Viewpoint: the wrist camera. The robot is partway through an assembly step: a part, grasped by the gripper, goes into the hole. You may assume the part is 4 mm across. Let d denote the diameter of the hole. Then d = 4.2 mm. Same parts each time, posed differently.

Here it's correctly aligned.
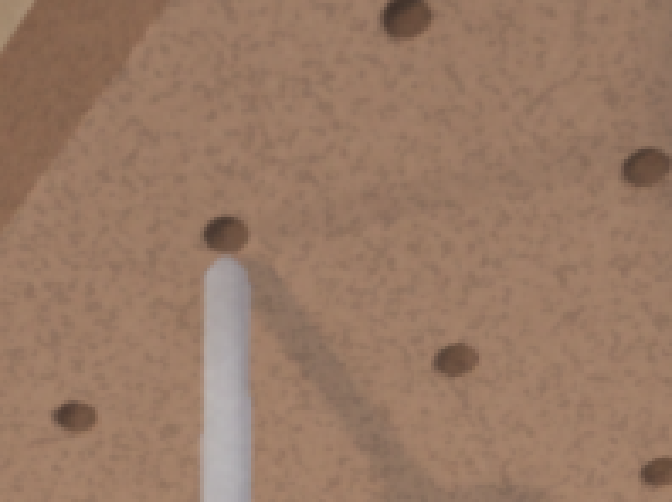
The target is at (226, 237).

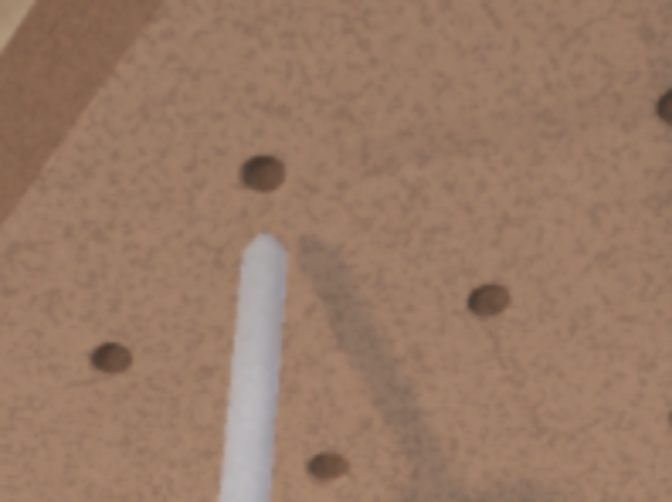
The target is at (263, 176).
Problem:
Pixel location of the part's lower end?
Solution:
(266, 240)
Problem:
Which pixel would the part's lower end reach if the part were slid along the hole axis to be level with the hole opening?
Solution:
(264, 177)

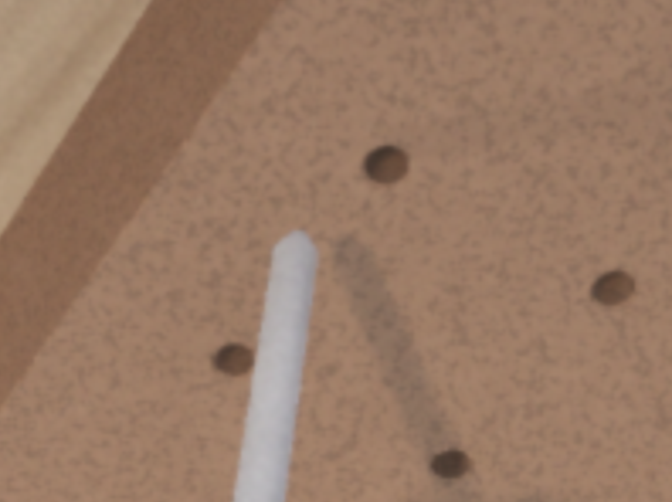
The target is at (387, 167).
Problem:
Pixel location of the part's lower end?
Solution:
(298, 237)
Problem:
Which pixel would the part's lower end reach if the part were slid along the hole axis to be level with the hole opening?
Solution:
(295, 172)

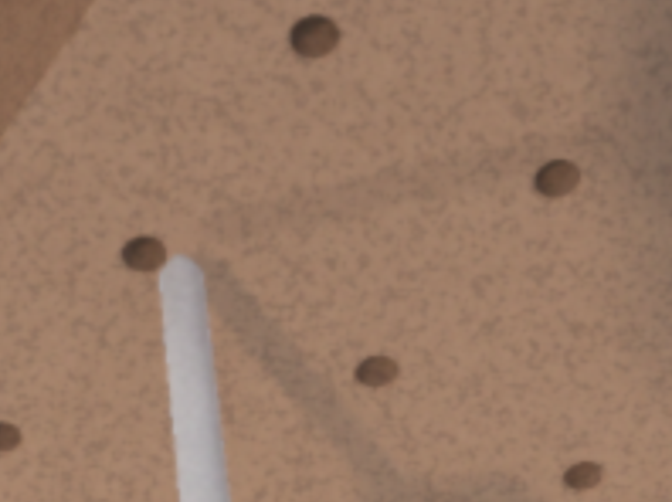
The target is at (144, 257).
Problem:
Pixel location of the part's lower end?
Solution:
(179, 261)
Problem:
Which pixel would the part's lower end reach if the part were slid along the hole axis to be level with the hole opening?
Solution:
(178, 237)

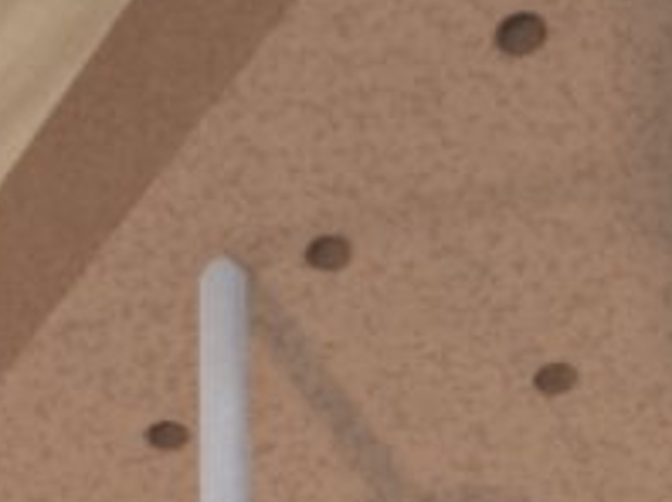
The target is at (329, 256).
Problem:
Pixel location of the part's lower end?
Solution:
(222, 263)
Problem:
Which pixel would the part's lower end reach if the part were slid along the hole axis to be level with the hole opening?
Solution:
(222, 258)

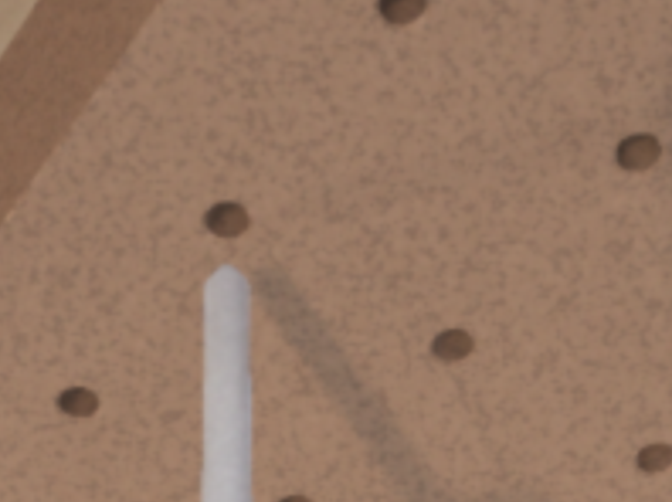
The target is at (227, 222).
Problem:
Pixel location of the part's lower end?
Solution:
(227, 272)
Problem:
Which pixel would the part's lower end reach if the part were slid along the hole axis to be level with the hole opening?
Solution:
(227, 222)
